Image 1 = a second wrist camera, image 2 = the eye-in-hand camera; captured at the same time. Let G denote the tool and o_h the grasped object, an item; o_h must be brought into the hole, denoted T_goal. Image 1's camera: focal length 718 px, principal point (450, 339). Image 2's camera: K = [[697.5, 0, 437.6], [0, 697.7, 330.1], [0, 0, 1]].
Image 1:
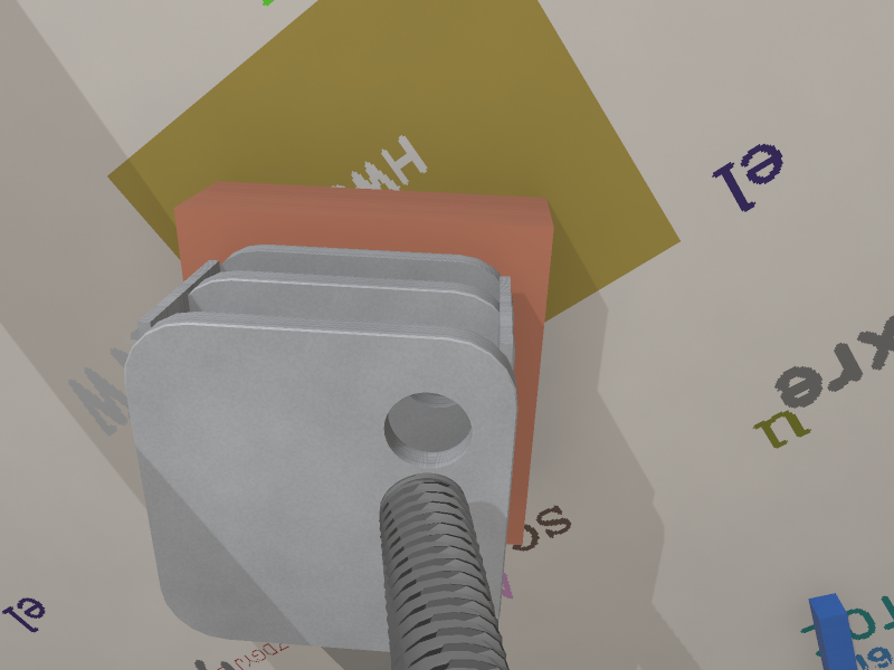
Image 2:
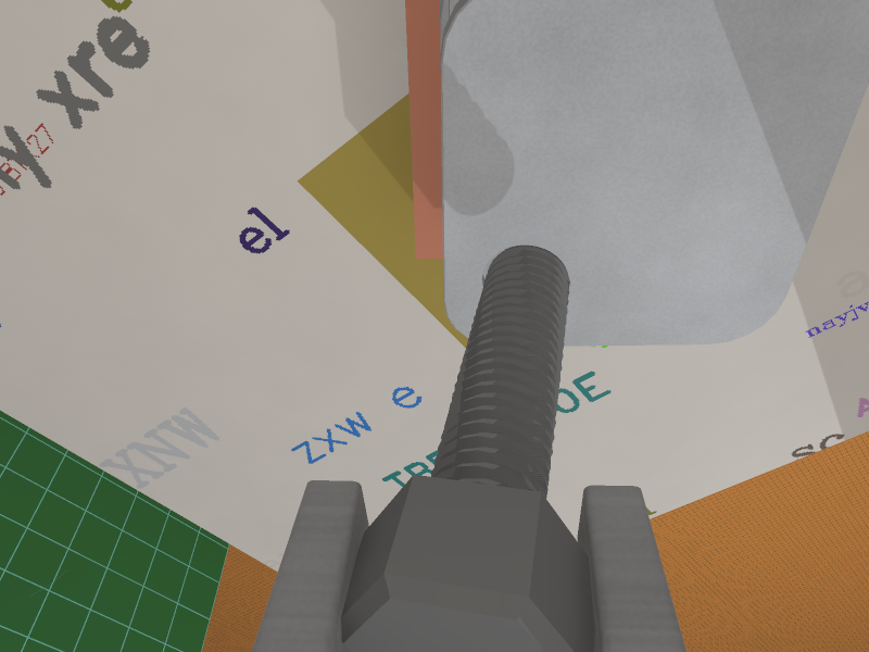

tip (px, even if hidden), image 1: (422, 506)
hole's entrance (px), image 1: (427, 431)
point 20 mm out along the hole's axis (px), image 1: (419, 482)
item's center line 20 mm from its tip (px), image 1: (433, 573)
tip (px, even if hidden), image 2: (528, 279)
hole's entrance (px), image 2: (521, 278)
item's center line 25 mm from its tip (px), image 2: (515, 345)
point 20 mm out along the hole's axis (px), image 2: (529, 327)
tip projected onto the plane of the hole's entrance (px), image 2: (522, 245)
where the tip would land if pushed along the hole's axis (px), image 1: (428, 468)

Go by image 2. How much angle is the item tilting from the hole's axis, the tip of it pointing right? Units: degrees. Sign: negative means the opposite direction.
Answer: +11

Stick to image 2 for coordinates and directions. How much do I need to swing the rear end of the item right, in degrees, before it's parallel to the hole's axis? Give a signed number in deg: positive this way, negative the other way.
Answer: +11

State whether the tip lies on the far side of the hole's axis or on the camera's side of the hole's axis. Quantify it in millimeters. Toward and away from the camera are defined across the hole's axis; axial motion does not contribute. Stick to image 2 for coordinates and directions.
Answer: 10.2 mm to the camera's side

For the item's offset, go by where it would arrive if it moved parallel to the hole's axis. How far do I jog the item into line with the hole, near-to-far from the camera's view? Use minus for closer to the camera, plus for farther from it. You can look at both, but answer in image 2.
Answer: +10.2 mm

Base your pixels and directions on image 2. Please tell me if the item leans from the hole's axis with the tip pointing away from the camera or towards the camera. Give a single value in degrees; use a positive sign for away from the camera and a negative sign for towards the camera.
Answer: +4

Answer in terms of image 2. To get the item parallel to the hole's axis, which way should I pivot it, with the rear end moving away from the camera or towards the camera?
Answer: away

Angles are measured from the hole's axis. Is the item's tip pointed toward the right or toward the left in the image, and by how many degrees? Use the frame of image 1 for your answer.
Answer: Toward the left, 12°

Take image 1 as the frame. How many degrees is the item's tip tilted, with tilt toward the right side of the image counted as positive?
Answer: -12°

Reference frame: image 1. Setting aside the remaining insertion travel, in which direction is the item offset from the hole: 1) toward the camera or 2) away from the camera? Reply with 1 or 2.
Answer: 2

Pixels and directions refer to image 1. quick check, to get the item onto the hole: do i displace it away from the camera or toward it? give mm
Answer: toward the camera, 10.2 mm
